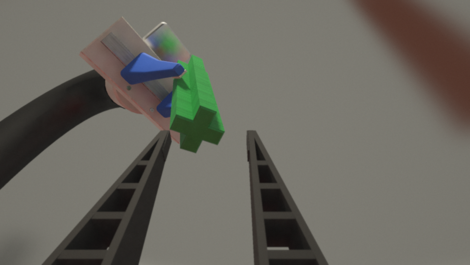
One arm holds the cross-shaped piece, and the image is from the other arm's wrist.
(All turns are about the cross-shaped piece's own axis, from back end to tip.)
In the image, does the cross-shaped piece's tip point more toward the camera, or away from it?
Toward
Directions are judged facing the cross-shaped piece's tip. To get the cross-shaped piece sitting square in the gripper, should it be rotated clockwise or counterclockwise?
Clockwise
